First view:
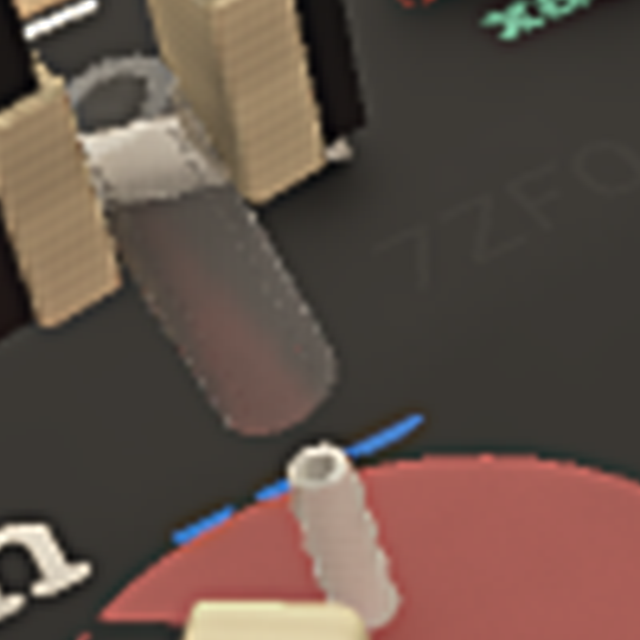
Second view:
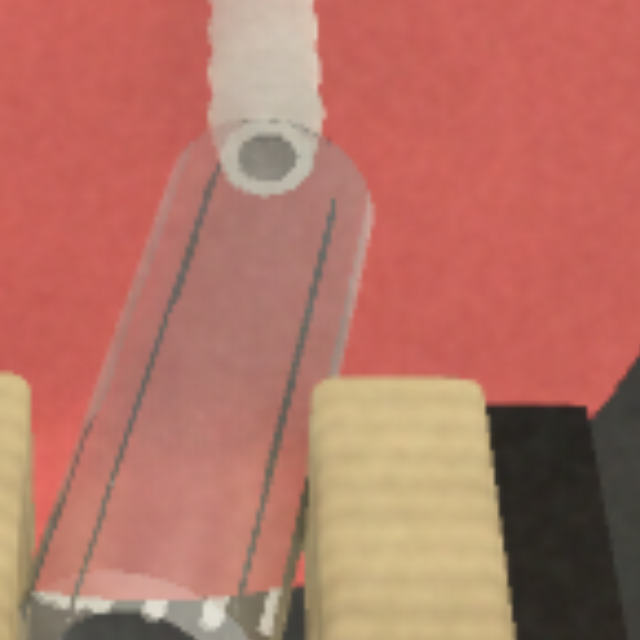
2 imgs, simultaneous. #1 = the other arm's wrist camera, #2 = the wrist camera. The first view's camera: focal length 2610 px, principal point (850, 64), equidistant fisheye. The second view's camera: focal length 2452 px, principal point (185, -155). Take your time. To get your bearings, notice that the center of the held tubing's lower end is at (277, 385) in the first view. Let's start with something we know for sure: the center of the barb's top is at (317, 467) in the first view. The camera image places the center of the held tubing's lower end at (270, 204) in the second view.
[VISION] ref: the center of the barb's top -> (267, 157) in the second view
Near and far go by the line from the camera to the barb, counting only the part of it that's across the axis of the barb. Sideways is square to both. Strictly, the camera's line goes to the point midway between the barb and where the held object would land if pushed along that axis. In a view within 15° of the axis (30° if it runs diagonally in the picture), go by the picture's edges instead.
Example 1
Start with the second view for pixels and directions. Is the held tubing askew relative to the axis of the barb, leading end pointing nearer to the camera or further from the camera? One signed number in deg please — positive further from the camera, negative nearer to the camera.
2
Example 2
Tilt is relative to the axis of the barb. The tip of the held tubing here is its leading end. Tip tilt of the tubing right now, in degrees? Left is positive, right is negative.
-10°
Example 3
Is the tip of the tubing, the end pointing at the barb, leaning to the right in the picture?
Yes
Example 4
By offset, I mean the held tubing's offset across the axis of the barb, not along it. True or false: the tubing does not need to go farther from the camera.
False
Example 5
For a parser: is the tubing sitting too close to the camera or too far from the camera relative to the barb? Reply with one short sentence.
It is too close to the camera.
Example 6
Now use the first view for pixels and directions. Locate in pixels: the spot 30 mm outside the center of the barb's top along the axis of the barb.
(255, 268)
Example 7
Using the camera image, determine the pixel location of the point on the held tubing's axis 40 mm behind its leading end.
(126, 136)
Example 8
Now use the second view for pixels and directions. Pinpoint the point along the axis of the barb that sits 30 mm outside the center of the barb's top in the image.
(276, 437)
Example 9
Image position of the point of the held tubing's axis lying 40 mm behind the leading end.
(152, 617)
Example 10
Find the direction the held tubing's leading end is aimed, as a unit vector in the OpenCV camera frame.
[0.19, -0.44, 0.88]
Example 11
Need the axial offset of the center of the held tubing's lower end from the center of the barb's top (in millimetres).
10.6 mm
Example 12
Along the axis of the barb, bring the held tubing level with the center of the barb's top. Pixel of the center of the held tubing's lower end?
(267, 116)
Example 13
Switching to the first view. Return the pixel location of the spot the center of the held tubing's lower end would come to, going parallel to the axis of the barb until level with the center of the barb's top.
(299, 452)
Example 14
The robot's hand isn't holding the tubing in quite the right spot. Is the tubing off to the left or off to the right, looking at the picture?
It's off to the left.
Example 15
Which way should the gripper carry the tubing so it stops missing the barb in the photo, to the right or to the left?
It should carry it to the right.
